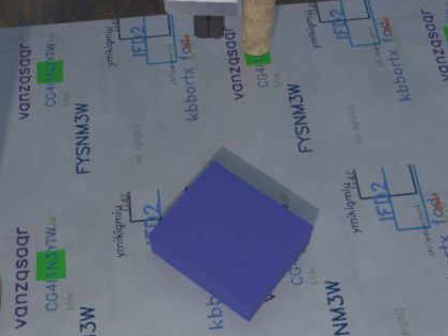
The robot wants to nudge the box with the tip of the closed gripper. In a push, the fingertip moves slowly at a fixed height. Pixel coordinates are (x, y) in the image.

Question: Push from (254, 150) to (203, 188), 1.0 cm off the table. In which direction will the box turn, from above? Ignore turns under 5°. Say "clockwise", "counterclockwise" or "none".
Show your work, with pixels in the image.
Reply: In the image, it goes mostly left.
The center of mass is at (231, 239). Projected to the push's height, it's at (230, 243).
The push's line passes above the center of mass.
Pushing left, above the center of mass, turns it counterclockwise.
Answer: counterclockwise
